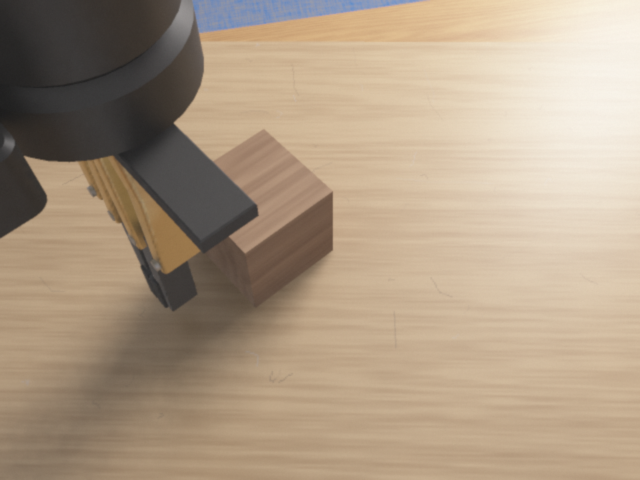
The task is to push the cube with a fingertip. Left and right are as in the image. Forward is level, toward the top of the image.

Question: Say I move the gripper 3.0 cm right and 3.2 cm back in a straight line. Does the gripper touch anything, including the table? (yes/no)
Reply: no
